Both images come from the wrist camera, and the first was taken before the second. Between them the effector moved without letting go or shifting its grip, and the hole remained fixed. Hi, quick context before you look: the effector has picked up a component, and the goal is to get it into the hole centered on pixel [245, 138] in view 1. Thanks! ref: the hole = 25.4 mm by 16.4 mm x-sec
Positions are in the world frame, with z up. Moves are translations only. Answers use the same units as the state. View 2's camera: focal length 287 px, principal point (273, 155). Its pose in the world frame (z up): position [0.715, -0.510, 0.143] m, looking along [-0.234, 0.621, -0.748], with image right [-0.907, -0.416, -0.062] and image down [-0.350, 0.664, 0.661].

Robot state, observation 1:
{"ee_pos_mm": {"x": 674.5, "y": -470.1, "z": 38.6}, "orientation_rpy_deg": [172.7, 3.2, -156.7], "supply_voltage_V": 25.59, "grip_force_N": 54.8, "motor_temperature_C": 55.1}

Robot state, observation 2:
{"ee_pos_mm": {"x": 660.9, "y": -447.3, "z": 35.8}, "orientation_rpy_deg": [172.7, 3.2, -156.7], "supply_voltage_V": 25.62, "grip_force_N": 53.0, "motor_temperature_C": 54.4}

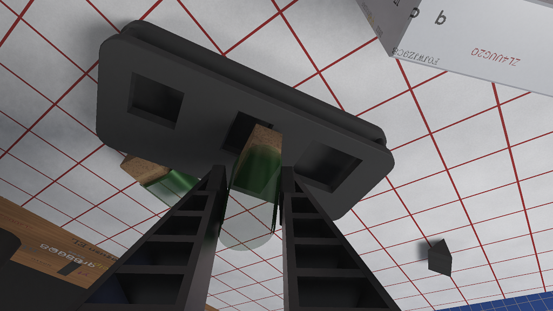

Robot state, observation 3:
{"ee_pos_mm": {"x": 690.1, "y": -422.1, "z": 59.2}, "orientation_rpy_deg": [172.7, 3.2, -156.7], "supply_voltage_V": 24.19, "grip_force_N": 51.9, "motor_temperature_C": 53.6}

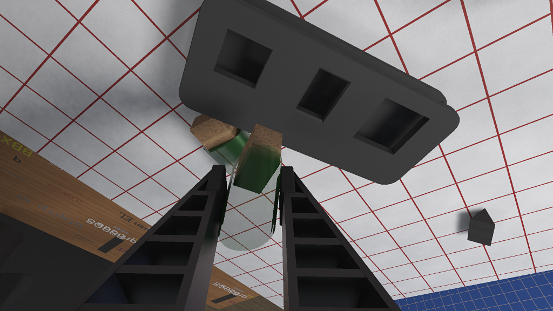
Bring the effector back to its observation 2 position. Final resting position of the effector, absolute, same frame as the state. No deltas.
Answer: {"x": 660.9, "y": -447.3, "z": 35.8}
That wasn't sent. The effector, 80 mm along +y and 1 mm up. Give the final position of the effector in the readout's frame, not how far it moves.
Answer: {"x": 690.1, "y": -342.1, "z": 60.2}
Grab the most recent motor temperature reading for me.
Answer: 53.6 C
